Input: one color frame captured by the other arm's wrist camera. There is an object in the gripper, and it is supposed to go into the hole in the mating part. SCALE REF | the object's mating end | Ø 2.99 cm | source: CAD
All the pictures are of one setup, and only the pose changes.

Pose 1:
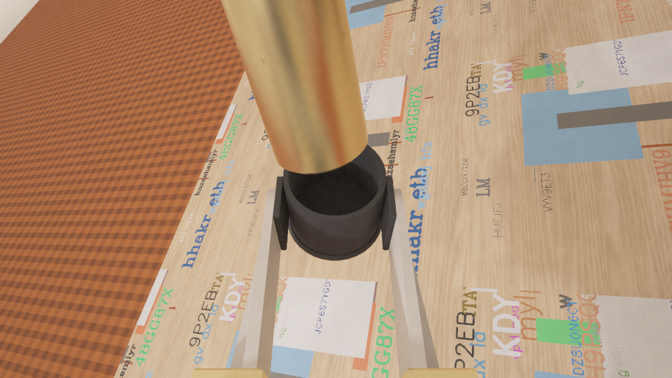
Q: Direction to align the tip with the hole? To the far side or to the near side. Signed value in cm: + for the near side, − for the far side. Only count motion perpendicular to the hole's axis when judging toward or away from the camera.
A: 0.37
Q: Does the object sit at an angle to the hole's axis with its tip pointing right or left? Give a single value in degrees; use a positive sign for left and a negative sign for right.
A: -10
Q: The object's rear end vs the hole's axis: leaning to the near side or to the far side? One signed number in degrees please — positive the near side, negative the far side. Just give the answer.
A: -19
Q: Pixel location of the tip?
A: (322, 148)
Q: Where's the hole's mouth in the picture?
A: (334, 174)
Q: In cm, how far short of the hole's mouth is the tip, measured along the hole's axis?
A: 0.96 cm

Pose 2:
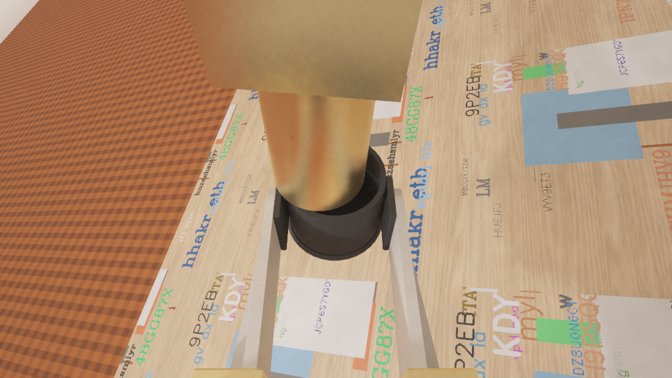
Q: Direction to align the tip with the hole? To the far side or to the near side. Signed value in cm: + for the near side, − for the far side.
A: 0.02
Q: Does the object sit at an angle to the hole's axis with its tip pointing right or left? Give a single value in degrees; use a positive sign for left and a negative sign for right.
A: 1
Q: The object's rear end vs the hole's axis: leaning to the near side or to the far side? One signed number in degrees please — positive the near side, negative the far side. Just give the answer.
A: 0
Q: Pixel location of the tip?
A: (319, 174)
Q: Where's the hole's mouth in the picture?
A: (334, 174)
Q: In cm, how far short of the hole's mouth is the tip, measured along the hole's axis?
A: 0.05 cm

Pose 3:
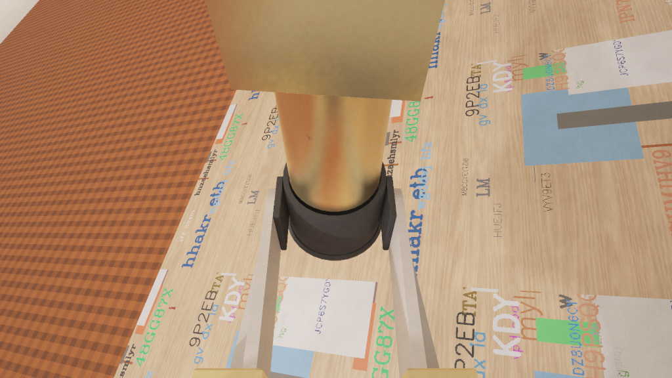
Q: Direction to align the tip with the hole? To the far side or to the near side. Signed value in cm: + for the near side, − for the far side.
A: 0.00
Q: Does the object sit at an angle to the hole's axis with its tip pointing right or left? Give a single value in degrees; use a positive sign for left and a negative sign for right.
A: 0
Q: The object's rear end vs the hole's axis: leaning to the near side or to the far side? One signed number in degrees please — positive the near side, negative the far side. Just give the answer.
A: 0
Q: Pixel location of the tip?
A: (334, 174)
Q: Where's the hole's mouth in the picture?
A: (334, 174)
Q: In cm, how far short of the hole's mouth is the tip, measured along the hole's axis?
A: 0.01 cm

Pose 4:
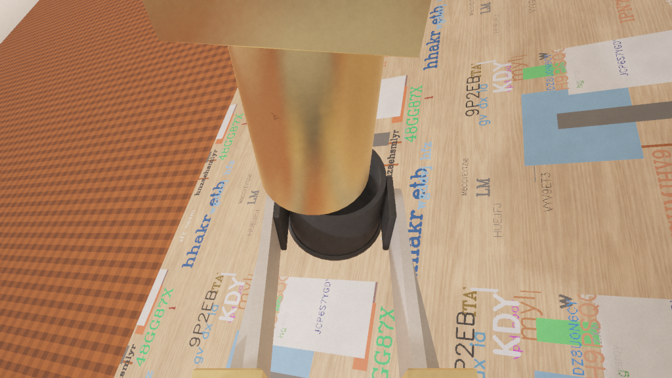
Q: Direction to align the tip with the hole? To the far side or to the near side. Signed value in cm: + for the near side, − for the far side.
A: -1.15
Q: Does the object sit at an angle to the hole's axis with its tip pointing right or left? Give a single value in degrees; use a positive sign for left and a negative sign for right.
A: 1
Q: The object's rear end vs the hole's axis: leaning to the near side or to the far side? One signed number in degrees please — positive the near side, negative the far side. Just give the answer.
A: -1
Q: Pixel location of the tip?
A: (314, 171)
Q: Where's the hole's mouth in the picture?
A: (334, 174)
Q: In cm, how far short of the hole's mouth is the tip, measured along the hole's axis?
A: 1.88 cm

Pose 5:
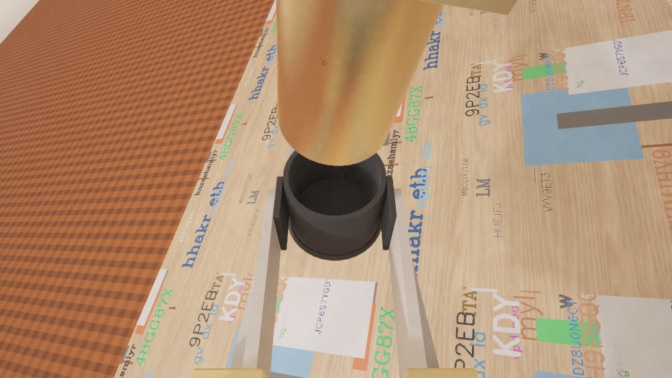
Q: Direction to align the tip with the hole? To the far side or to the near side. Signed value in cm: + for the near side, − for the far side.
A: -0.24
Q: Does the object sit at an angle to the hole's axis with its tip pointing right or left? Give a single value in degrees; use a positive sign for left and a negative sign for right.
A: 7
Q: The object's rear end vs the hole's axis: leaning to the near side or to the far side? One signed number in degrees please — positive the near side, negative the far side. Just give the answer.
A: 7
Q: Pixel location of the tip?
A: (333, 119)
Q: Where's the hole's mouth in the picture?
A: (334, 174)
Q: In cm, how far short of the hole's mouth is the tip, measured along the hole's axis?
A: 2.95 cm

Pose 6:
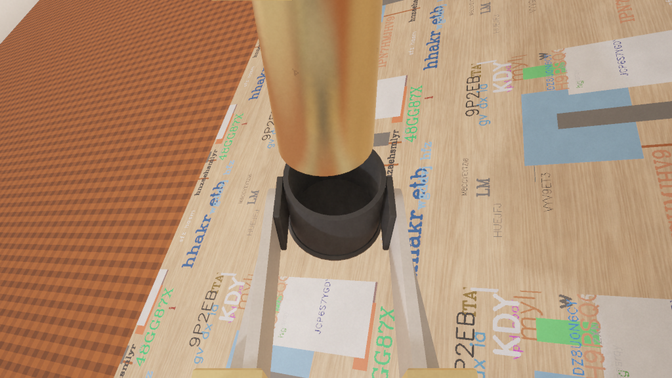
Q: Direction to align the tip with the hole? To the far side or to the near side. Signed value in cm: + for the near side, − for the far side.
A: 0.41
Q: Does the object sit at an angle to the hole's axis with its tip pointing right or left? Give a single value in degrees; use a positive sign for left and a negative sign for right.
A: -1
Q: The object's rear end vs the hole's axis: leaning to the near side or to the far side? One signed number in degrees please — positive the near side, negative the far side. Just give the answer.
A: -8
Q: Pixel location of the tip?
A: (325, 144)
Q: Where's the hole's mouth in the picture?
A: (334, 174)
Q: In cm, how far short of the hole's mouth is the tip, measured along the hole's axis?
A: 1.10 cm

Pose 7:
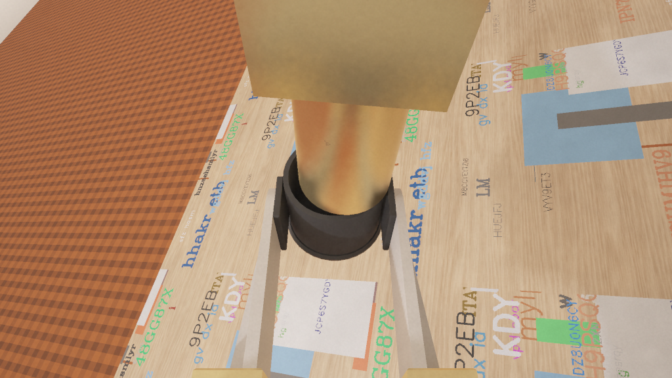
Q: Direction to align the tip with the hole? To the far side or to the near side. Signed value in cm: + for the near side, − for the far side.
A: -0.11
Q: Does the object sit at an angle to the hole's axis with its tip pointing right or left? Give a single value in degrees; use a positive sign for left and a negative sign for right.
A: 2
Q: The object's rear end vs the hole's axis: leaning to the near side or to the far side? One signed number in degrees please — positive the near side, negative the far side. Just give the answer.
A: 1
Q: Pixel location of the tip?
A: (344, 176)
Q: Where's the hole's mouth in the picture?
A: (334, 174)
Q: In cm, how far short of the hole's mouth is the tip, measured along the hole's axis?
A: 0.07 cm

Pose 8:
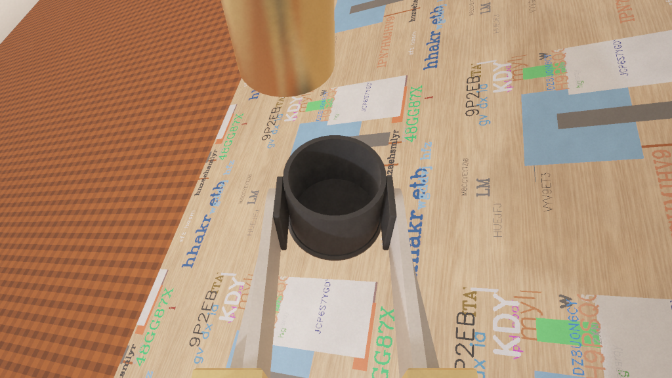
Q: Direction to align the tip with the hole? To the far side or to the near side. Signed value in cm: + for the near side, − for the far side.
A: 2.59
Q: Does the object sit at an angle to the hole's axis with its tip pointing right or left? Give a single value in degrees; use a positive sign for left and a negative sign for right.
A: 0
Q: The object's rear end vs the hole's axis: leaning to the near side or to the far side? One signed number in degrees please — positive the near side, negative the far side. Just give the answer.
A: 0
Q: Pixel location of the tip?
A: (287, 66)
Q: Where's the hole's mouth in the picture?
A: (334, 174)
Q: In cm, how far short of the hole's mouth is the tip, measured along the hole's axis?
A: 2.44 cm
